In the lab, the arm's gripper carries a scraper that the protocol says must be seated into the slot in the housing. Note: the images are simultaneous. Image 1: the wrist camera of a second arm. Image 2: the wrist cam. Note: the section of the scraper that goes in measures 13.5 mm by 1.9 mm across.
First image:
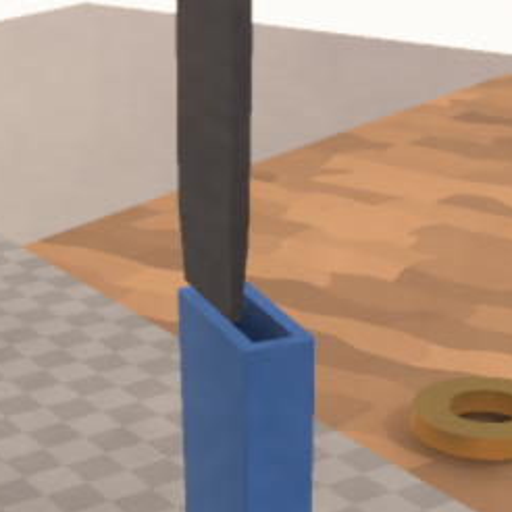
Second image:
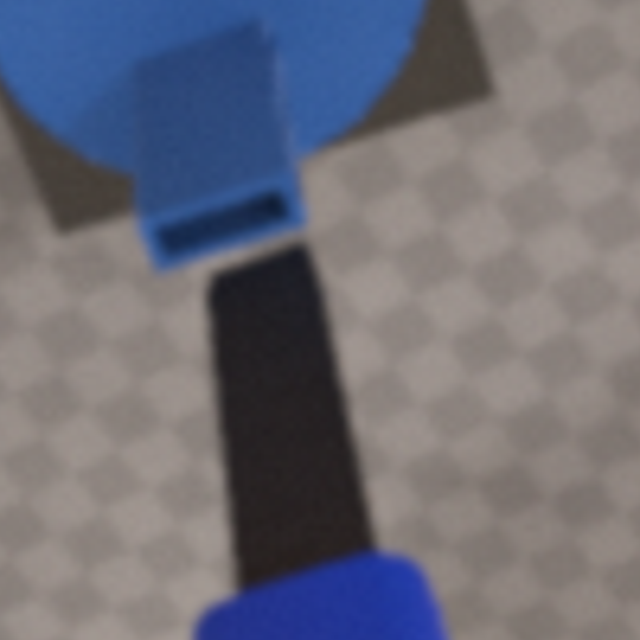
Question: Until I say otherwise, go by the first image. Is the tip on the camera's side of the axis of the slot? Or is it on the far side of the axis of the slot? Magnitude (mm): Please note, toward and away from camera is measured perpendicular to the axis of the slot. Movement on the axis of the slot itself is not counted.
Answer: Camera's side, 4.2 mm

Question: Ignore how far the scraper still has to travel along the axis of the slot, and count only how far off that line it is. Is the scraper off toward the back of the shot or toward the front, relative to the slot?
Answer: Toward the front

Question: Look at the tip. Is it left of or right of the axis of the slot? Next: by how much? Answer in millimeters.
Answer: Left, 3.1 mm

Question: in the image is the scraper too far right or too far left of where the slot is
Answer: too far left

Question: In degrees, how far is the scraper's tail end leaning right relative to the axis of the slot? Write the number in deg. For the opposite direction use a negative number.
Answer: 1

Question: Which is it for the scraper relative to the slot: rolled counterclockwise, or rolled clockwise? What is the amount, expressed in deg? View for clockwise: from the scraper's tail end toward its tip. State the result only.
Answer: Counterclockwise, 1 degree
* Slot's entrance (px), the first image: (243, 312)
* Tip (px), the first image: (211, 300)
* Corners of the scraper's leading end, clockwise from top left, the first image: (184, 279), (193, 278), (240, 321), (231, 323)
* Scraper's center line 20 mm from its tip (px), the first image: (212, 89)
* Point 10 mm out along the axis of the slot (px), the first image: (242, 215)
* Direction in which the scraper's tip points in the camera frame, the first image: [0.00, 0.84, 0.54]
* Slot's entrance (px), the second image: (222, 223)
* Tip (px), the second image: (258, 259)
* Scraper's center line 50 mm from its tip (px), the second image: (297, 506)
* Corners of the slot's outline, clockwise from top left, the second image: (152, 228), (280, 187), (292, 218), (164, 258)
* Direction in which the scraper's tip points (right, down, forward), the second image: [0.00, -0.43, 0.90]
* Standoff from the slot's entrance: 3.0 mm
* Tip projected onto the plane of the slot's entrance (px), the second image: (256, 246)
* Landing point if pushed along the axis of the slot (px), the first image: (212, 328)
